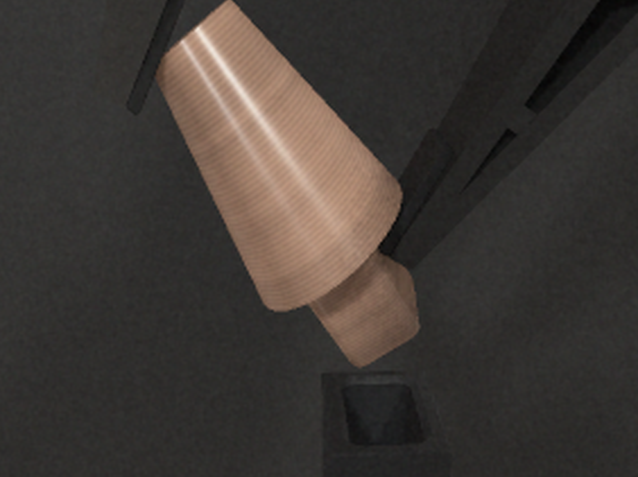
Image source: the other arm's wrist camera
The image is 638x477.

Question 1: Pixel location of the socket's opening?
[381, 408]

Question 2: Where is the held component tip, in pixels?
[385, 323]

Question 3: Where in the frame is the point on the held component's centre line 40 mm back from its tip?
[206, 57]

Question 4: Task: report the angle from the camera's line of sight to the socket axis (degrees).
61°

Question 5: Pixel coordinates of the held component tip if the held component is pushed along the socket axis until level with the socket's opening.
[382, 408]

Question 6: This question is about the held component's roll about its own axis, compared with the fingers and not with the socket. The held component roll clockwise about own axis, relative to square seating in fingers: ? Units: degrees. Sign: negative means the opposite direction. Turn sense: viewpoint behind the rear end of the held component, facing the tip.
18

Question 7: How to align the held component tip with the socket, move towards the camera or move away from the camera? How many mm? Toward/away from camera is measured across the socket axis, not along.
0 mm

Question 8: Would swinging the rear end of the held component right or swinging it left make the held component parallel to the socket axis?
Right

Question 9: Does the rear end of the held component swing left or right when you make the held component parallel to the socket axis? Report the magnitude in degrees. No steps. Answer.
Right, 34°

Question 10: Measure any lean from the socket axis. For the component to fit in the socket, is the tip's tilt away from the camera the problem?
Yes
